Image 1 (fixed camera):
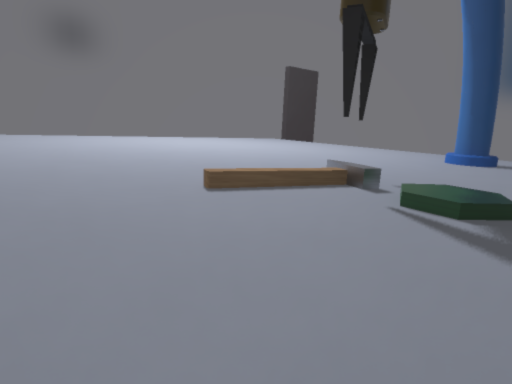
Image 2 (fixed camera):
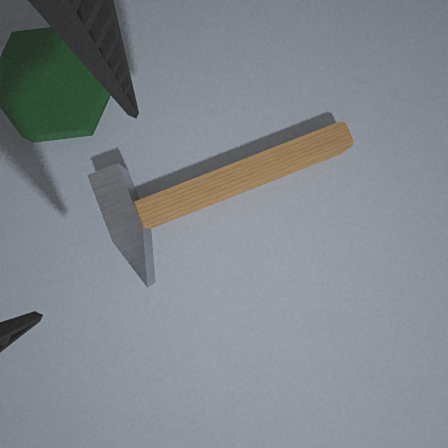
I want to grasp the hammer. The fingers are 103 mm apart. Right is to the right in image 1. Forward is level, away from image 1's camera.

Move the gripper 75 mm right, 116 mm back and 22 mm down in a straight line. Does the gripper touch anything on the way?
No
